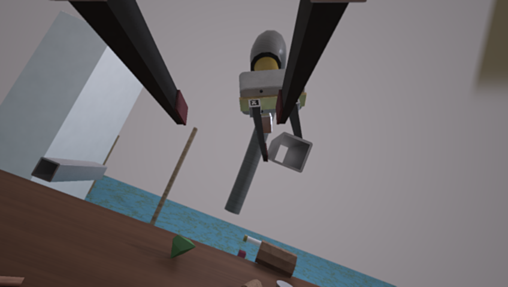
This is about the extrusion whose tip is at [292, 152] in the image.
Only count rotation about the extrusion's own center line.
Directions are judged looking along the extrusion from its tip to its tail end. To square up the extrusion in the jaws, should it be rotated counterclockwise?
yes

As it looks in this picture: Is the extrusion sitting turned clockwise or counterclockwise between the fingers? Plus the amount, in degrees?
clockwise, 27°

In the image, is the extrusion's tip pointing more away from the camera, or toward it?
toward

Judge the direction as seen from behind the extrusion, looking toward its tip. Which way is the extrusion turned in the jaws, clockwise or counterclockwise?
counterclockwise

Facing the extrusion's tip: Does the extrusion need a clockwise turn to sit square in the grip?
no
